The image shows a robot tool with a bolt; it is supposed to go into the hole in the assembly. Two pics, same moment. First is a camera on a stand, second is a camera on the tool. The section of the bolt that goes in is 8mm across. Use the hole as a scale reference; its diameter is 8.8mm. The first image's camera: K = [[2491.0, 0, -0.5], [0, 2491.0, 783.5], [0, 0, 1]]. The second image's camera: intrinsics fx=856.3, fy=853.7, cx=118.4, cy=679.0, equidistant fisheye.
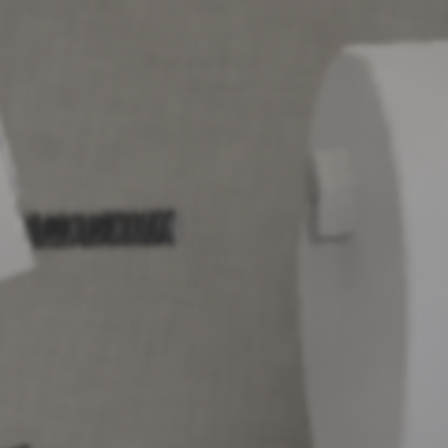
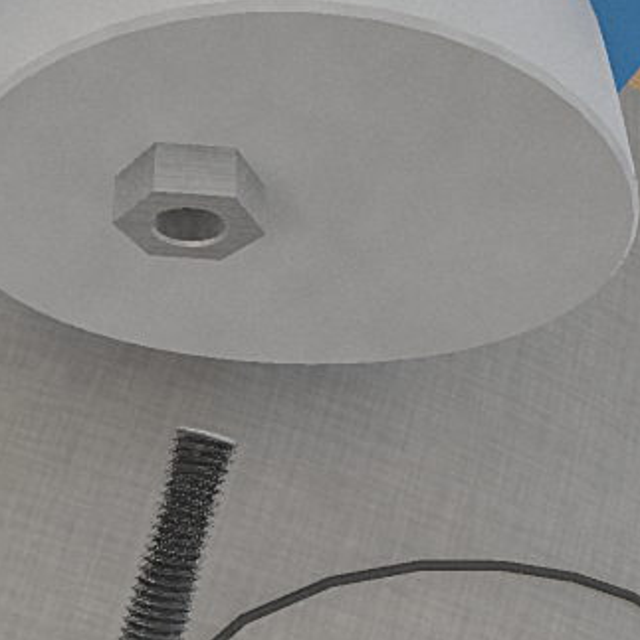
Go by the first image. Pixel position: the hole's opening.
(311, 198)
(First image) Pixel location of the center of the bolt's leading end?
(179, 227)
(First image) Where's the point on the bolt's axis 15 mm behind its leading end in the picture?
(104, 229)
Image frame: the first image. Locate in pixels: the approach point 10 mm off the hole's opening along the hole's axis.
(260, 200)
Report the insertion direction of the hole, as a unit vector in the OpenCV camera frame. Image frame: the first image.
[1.00, -0.07, 0.07]
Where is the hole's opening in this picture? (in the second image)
(189, 227)
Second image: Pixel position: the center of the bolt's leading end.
(207, 434)
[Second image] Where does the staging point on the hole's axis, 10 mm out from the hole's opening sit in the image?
(186, 298)
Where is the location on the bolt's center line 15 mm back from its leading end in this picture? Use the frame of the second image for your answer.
(174, 556)
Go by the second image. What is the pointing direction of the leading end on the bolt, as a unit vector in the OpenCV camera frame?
[0.26, -0.95, -0.20]
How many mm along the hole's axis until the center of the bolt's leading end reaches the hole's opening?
26.1 mm
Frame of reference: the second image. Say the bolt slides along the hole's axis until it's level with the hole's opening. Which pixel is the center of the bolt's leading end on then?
(213, 240)
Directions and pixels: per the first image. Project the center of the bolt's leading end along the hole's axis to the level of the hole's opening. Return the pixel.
(311, 220)
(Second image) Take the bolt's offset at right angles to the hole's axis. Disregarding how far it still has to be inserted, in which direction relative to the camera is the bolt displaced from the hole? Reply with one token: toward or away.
away
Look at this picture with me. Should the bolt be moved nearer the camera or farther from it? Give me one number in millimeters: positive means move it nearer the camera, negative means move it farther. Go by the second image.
+3.0 mm
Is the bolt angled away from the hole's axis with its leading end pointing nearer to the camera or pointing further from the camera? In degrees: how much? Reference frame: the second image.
11° nearer
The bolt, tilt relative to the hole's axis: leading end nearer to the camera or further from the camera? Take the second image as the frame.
nearer
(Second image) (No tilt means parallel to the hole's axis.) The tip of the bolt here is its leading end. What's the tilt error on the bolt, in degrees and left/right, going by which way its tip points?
13° right
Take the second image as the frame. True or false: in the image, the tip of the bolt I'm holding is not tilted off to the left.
True
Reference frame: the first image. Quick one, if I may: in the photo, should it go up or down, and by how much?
Up, 4.2 mm
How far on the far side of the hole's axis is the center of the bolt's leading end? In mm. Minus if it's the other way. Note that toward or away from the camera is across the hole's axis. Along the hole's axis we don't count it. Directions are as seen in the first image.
0.0
